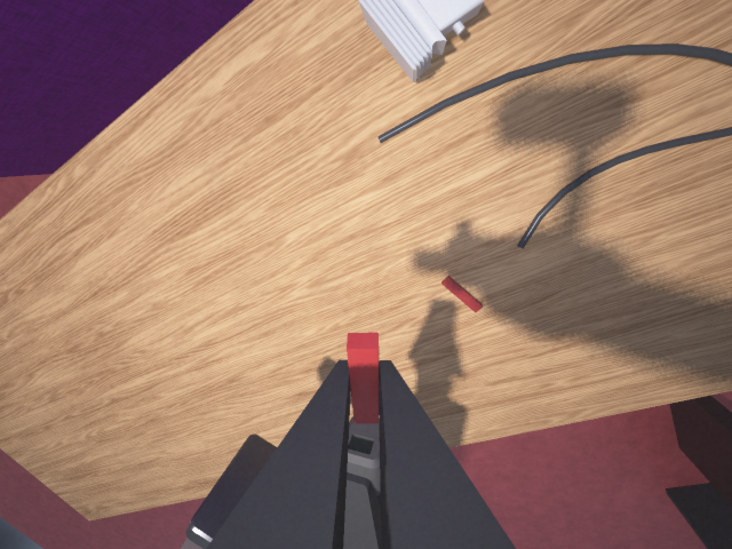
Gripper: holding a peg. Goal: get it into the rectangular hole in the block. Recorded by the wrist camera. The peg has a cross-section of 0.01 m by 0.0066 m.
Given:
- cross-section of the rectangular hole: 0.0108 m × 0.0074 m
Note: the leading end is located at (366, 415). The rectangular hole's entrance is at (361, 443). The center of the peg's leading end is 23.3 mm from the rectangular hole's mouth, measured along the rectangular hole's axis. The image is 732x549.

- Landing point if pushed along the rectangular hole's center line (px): (368, 449)
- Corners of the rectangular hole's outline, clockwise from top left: (352, 433), (374, 439), (370, 454), (347, 448)
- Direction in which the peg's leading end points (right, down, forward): [0.02, 0.80, 0.60]
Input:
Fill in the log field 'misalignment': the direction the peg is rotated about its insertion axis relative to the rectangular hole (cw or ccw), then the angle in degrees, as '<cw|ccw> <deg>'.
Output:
ccw 16
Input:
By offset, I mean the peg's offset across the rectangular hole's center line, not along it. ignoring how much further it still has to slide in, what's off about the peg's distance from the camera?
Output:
it's too close
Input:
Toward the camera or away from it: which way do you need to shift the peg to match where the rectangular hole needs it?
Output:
Away
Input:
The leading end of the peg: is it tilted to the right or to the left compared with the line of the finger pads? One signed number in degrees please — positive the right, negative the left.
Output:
+2
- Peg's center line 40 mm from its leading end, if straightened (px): (361, 339)
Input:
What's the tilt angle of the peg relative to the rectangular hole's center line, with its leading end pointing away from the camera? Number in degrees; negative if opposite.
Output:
+9
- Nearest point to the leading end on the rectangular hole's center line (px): (358, 409)
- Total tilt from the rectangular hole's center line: 9 degrees
